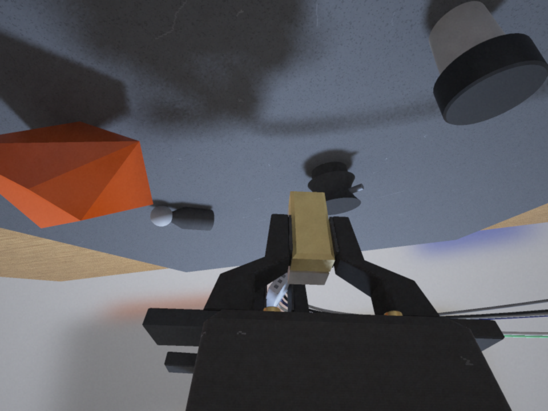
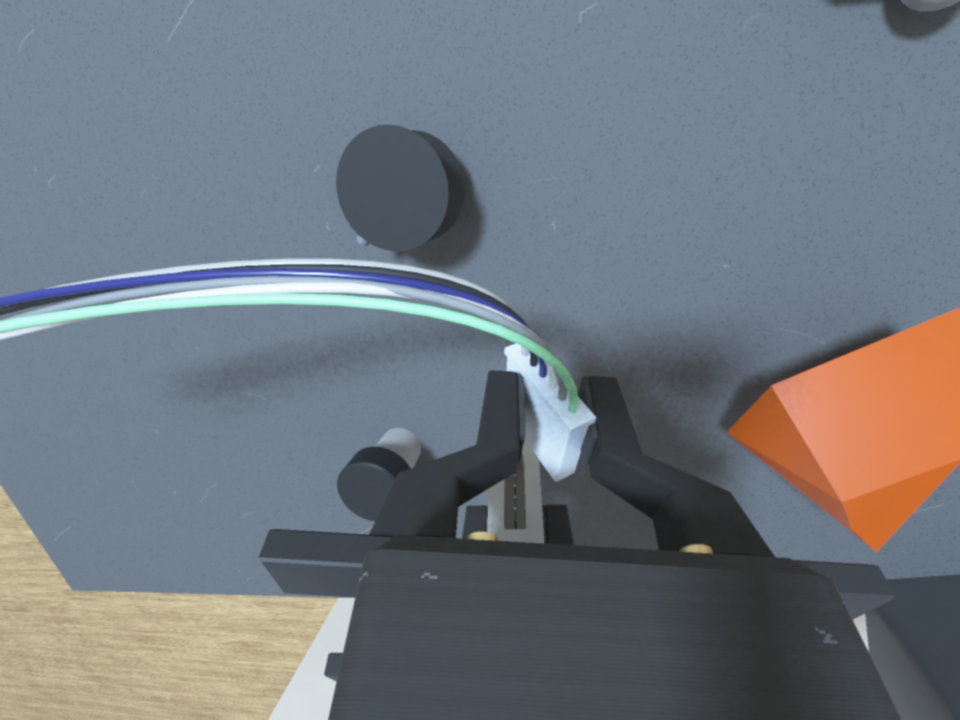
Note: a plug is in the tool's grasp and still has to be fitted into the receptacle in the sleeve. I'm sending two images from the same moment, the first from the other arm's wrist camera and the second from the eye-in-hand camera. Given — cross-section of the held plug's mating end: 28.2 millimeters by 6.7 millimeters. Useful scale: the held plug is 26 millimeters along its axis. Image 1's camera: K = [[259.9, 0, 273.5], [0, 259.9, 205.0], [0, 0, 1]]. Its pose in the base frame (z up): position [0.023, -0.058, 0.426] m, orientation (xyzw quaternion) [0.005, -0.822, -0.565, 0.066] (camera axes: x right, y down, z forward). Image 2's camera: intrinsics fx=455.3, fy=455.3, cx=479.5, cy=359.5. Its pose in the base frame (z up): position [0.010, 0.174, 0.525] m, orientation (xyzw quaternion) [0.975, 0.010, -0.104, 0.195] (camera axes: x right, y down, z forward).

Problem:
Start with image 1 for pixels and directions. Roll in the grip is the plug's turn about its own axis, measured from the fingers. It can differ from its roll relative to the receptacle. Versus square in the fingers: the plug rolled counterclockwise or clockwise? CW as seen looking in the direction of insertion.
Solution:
counterclockwise
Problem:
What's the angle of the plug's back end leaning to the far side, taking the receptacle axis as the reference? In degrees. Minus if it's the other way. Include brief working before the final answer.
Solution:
Leading end at (285, 273)
20 mm back along its center line: (279, 289)
If it were straight, that would be at (283, 287)
The difference has a component of 2.4 px to the near side
At about 1.45 px/mm, that's 2.4 / 1.45 = 1.7 mm
Its back end leans asin(1.7 / 20) = 5° that way, so its leading end points to the far side
So: -5
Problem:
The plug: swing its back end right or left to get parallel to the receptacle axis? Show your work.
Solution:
Leading end at (285, 273)
20 mm back along its center line: (279, 289)
If it were straight, that would be at (283, 287)
The difference has a component of 2.6 px left
At about 1.53 px/mm, that's 2.6 / 1.53 = 1.7 mm
Its back end leans asin(1.7 / 20) = 5° that way, so its leading end points right
So: right
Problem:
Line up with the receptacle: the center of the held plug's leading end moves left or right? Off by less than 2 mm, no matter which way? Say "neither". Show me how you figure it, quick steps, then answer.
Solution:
Leading end at (285, 273), receptacle at (303, 249)
Gap along the axis ≈ 27.0 mm
Pushed straight in, it lands at (289, 248)
Its miss has a component of 14.6 px left
Scale that way ≈ 1.92 px/mm
Offset = 14.6 / 1.92 = 7.6 mm
So: right
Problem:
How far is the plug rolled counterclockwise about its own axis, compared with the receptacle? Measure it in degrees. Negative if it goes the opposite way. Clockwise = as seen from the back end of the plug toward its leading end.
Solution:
31
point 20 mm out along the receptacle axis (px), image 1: (299, 268)
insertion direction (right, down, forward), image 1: [0.04, -0.67, -0.74]
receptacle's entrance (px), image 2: (514, 488)
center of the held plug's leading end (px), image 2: (537, 439)
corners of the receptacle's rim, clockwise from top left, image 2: (504, 453), (523, 453), (526, 529), (504, 529)
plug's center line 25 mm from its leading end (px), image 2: (546, 384)
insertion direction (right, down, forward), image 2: [0.09, 0.73, 0.68]
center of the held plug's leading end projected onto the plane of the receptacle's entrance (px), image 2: (537, 488)
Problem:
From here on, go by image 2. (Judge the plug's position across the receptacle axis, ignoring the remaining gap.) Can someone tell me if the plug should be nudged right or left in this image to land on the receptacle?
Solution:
It should be nudged left.
